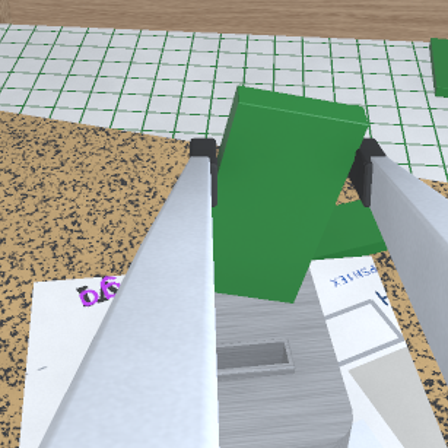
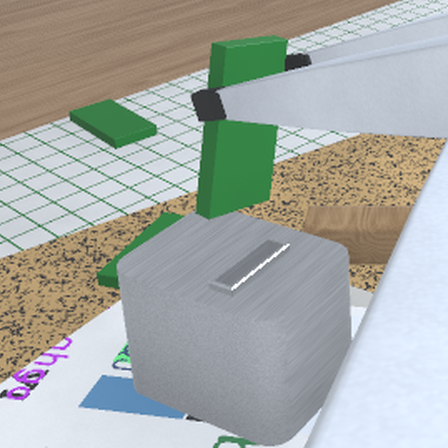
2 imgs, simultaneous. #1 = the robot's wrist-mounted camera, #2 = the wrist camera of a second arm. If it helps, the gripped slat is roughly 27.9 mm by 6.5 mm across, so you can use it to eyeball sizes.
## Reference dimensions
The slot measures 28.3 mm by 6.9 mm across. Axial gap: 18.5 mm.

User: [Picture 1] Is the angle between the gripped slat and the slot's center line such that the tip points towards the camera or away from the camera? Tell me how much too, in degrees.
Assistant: away, 1.3°

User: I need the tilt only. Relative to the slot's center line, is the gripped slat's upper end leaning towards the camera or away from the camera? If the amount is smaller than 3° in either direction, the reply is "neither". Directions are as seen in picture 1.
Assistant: neither

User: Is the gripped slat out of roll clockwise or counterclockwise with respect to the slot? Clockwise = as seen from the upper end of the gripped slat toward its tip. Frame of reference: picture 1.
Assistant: clockwise

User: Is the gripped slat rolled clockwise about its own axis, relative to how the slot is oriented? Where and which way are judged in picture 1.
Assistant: yes

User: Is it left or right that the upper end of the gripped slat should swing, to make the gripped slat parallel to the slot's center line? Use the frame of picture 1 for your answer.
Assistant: left

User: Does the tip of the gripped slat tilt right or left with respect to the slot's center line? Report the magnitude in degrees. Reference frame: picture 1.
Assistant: left, 11.8°

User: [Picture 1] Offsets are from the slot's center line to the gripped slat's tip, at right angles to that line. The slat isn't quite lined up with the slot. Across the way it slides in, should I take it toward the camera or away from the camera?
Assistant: toward

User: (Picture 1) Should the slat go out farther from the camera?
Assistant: No

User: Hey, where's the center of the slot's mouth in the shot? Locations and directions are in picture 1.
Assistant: [232, 357]

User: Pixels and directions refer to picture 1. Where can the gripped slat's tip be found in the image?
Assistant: [239, 286]

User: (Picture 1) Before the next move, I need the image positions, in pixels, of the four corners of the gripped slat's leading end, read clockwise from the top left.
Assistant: [185, 269], [291, 284], [293, 304], [184, 288]

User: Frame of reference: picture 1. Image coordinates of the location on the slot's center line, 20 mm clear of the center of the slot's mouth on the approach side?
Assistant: [234, 304]

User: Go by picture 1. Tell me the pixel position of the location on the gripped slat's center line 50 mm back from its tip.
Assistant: [292, 134]

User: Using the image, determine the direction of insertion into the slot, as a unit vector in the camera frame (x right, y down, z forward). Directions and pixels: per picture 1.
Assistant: [0.00, 0.81, 0.59]

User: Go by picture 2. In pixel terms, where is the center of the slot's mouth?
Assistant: [250, 261]

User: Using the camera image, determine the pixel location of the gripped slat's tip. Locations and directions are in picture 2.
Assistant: [233, 206]

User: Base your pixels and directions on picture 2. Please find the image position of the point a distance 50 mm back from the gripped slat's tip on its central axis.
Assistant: [248, 64]

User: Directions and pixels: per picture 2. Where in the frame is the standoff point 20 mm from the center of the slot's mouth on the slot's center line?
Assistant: [245, 210]

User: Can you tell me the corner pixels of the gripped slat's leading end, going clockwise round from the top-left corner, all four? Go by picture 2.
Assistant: [195, 213], [256, 194], [269, 200], [209, 220]

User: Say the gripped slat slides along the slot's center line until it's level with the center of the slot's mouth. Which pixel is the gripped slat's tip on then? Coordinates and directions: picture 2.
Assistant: [237, 253]

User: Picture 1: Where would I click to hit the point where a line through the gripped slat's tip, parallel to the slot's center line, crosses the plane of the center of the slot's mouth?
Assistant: [237, 334]
